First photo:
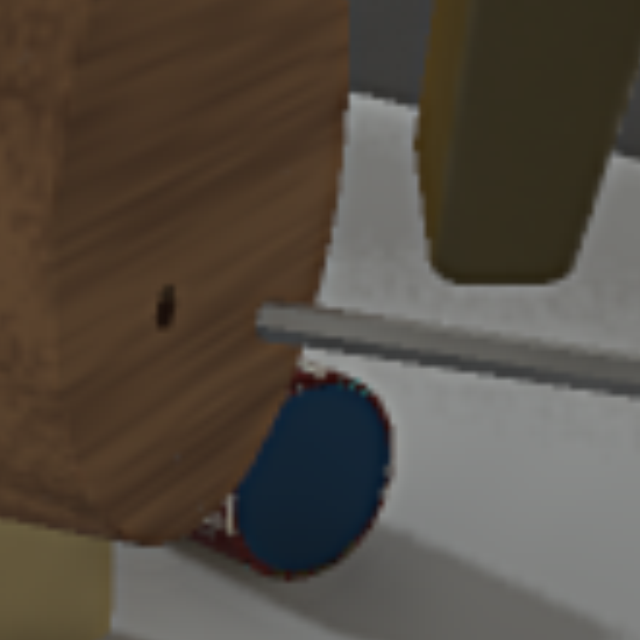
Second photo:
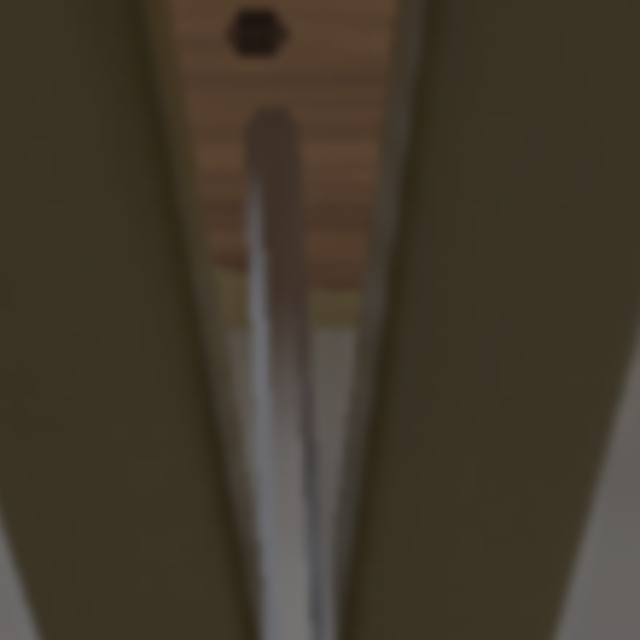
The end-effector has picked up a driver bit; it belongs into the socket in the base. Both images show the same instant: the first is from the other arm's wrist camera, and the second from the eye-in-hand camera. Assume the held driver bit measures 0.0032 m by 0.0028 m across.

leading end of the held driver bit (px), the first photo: (261, 319)
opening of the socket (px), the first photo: (166, 308)
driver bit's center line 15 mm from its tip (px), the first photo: (457, 348)
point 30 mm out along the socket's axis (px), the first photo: (557, 369)
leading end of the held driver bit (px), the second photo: (271, 123)
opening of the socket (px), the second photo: (256, 34)
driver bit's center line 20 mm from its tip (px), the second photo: (283, 387)
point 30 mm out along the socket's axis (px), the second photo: (261, 424)
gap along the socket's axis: 7 mm
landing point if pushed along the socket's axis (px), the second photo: (270, 33)
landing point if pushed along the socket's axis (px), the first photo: (170, 305)

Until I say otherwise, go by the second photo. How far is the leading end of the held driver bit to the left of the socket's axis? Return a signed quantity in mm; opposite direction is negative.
-1

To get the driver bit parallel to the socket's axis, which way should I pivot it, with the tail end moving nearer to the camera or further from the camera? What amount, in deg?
0°

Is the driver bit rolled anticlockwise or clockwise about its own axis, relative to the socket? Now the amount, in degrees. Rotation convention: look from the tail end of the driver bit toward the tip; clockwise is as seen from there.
Hard to tell from this view: probably between 20° clockwise and 10° anticlockwise. A closer look or another angle would help.

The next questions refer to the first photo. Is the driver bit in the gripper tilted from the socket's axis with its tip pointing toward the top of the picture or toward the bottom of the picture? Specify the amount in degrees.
0°
